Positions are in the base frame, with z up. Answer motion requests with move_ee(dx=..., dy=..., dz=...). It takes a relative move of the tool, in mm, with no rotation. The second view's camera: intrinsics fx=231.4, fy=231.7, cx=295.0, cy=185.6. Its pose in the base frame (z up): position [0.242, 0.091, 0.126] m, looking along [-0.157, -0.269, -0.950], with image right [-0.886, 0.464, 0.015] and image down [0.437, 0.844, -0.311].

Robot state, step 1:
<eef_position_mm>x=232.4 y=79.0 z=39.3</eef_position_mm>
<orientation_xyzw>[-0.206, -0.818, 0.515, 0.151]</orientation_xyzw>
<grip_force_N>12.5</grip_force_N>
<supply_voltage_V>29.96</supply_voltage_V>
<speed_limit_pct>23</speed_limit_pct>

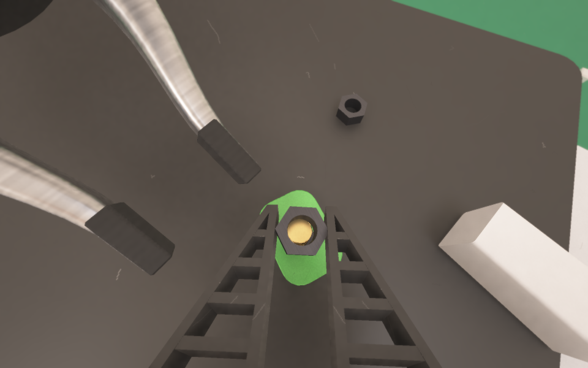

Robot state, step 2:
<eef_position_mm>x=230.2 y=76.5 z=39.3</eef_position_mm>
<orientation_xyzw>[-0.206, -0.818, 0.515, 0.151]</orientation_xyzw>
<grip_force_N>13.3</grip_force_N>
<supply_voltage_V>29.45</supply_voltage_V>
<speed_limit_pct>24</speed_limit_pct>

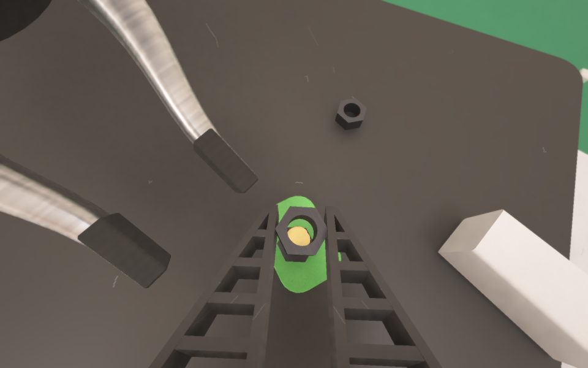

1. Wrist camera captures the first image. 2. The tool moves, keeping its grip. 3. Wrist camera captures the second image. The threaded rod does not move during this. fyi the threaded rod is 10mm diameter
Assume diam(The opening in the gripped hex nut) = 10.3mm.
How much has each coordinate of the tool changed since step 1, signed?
x=-2.2 y=-2.5 z=0.0

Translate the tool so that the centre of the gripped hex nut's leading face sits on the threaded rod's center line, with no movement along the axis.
move_ee(dx=1.9, dy=1.5, dz=0.0)
